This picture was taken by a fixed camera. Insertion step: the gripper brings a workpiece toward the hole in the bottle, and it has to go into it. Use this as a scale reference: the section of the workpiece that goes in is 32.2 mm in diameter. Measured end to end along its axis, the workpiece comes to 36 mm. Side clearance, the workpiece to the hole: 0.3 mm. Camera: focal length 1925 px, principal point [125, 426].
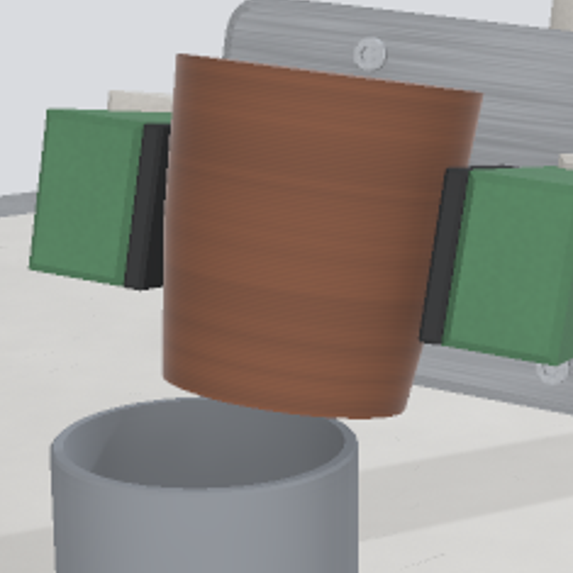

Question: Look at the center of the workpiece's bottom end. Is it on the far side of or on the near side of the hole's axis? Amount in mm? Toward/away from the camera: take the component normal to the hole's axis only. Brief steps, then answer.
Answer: Bottom at [283, 390], hole at [203, 440]
Gap along the axis ≈ 6.7 mm
Pushed straight in, it lands at [283, 446]
Its miss has a component of 6.5 px to the near side
Scale that way ≈ 2.73 px/mm
Offset = 6.5 / 2.73 = 2.4 mm
=> 2.4 mm to the near side
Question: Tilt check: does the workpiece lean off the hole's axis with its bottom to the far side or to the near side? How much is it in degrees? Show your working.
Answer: If it were straight, the workpiece would be seen about 73° from end-on
It's seen about 80° from end-on
Its upper end leans 80 - 73 = 7° to the far side, so its bottom points to the near side
=> 7° to the near side
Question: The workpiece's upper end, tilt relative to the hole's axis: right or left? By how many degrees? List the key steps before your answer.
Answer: Bottom at [283, 390]
30 mm back along its center line: [321, 127]
If it were straight, that would be at [280, 128]
The difference has a component of 41.6 px right
At about 9.09 px/mm, that's 41.6 / 9.09 = 4.6 mm
Its upper end leans asin(4.6 / 30) = 9° that way, so its bottom points left
=> 9° right
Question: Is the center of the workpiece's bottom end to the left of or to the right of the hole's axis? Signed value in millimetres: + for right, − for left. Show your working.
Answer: Bottom at [283, 390], hole at [203, 440]
Gap along the axis ≈ 6.7 mm
Pushed straight in, it lands at [283, 446]
Its miss has a component of 80.2 px right
Scale that way ≈ 8.62 px/mm
Offset = 80.2 / 8.62 = 9.3 mm
=> 9.3
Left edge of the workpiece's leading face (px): [162, 374]
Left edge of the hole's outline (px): [63, 442]
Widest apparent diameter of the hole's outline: 281 px
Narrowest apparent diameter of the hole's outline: 89 px
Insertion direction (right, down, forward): [0.03, 0.95, 0.31]
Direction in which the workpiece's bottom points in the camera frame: [-0.13, 0.97, 0.20]
